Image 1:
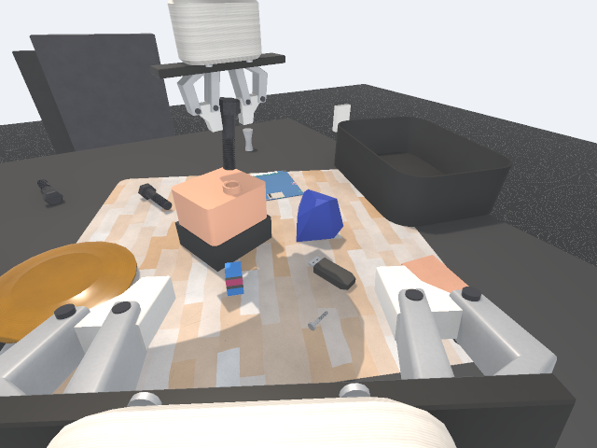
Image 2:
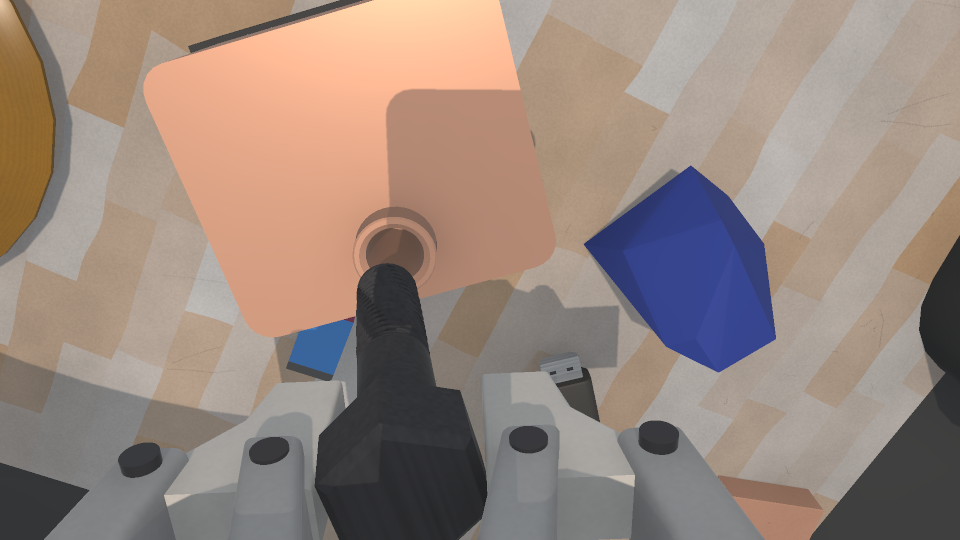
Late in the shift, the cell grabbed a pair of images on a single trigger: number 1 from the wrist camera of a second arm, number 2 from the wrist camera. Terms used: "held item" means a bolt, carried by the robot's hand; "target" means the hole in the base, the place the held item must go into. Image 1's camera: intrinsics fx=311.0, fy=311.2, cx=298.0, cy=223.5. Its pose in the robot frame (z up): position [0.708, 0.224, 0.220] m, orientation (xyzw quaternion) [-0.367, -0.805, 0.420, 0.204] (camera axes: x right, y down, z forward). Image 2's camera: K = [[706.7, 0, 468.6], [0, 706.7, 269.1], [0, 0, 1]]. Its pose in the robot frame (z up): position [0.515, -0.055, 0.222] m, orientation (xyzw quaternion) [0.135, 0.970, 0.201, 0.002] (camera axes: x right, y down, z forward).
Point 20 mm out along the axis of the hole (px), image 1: (229, 164)
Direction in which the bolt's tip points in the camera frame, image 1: [-0.09, 0.86, 0.50]
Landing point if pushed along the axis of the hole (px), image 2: (391, 258)
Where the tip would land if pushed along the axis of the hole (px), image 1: (231, 183)

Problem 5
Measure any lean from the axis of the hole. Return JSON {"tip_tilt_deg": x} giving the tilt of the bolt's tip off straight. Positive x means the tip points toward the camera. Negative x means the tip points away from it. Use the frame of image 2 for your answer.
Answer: {"tip_tilt_deg": -1.9}

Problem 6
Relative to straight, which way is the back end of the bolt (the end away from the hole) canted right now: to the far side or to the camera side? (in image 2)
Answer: Camera side
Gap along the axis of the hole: 16.5 mm

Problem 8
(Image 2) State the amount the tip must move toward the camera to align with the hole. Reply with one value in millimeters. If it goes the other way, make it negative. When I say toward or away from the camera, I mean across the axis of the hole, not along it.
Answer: 0.3
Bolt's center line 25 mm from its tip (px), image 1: (228, 142)
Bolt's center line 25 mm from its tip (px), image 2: (392, 350)
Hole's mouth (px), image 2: (394, 257)
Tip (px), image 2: (386, 289)
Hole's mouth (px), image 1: (231, 183)

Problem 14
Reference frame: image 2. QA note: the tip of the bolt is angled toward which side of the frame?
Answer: Left

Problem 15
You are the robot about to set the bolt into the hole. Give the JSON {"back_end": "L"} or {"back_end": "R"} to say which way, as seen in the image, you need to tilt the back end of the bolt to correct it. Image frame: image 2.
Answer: {"back_end": "L"}
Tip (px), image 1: (229, 168)
